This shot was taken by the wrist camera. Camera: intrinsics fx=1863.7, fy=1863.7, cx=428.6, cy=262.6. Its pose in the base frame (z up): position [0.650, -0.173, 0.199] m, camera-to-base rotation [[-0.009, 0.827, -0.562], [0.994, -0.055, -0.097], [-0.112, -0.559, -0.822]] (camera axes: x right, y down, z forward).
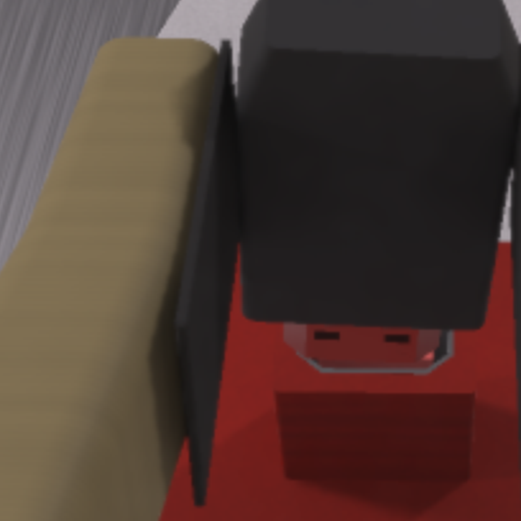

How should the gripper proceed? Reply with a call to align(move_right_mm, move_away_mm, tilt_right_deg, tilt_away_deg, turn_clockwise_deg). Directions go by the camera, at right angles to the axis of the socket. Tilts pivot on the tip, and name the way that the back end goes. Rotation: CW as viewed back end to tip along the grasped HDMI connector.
align(1.3, 6.1, -3, 0, 0)

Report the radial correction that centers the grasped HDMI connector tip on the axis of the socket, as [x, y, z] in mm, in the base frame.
[-6.2, 0.9, -0.1]

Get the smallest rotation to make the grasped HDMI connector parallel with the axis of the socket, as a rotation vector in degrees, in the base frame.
[3, 0, 0]

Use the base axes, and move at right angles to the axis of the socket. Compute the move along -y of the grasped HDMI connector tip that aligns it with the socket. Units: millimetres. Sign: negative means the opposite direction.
-1

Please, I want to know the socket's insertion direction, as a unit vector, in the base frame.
[0.00, -0.12, -0.99]

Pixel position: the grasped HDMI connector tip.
(360, 341)

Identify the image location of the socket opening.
(375, 347)

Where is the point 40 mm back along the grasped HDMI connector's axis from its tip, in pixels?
(381, 49)

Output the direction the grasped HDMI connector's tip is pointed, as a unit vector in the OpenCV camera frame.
[-0.07, 0.56, 0.82]

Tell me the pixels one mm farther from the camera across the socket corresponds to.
8.8

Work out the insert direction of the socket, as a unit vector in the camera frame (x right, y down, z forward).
[-0.01, 0.56, 0.83]

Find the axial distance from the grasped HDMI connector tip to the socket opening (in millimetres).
11 mm

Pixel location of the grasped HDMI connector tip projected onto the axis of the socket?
(373, 284)

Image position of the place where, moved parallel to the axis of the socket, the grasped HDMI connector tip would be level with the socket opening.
(363, 403)

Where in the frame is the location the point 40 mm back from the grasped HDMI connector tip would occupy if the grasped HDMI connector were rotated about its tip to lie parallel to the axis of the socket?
(348, 50)
